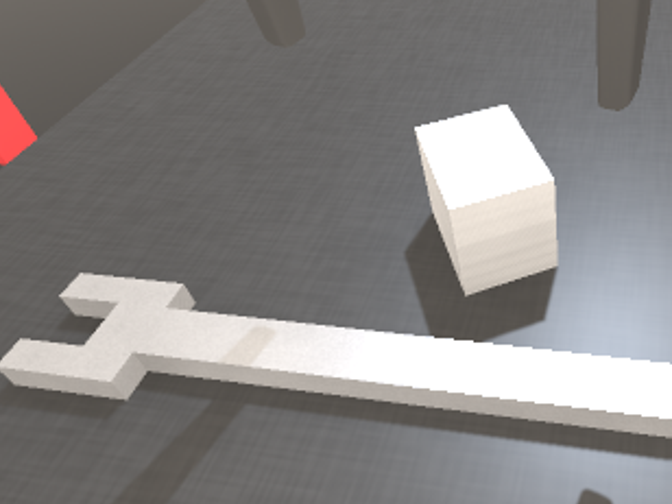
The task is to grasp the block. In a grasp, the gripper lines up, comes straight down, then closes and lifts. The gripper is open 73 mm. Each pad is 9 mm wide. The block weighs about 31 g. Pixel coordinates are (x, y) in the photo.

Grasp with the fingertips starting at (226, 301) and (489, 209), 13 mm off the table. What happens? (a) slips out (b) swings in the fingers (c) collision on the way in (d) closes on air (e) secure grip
c
